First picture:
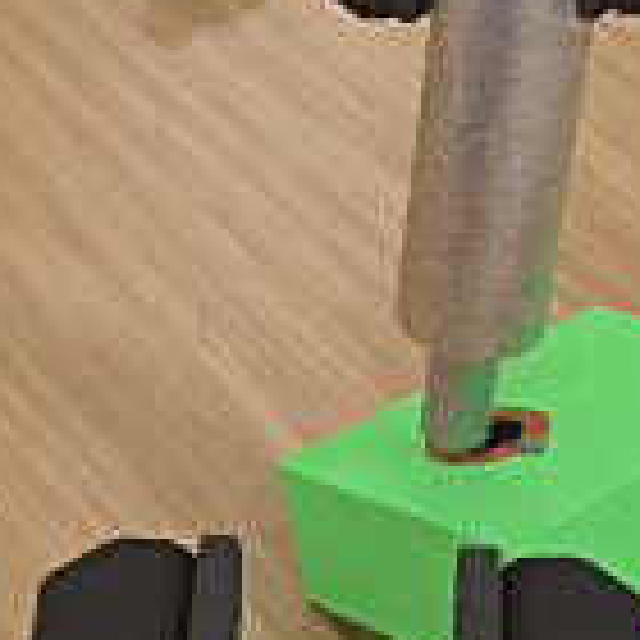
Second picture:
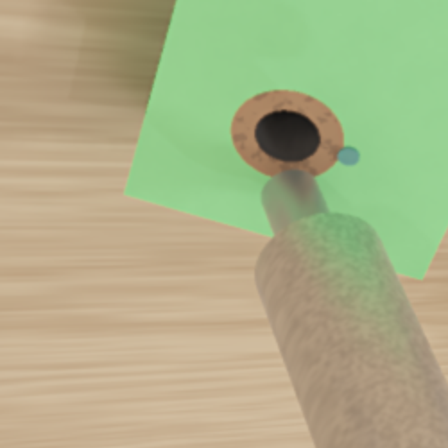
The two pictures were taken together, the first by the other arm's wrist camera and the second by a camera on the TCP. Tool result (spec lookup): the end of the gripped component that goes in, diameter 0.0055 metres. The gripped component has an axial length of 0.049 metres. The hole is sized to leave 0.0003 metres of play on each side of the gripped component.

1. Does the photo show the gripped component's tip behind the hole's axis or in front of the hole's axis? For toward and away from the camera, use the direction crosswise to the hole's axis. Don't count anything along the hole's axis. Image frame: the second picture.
behind
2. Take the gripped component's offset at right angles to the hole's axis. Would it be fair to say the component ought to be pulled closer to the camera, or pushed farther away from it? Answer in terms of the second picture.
pulled
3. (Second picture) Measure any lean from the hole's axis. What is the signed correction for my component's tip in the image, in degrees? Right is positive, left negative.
20.5°
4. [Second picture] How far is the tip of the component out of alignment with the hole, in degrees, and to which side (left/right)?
20.5 degrees, left
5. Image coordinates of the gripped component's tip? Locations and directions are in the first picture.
x=452, y=437
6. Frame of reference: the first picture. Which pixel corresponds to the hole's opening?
x=487, y=435
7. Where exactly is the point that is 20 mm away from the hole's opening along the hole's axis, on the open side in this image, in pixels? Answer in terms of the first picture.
x=438, y=201
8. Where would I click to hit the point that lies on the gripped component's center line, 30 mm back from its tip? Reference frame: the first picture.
x=501, y=97
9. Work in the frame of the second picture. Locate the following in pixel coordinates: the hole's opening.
x=287, y=136
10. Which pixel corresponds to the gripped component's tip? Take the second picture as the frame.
x=287, y=188
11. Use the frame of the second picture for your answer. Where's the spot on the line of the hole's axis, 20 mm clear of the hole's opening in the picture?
x=260, y=287
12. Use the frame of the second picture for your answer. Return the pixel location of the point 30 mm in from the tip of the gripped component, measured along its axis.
x=383, y=419
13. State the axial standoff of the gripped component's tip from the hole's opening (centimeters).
0.19 cm
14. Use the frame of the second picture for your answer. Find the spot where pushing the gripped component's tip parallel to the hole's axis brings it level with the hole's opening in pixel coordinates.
x=289, y=174
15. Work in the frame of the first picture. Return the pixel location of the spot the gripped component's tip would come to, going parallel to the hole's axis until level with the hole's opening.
x=457, y=460
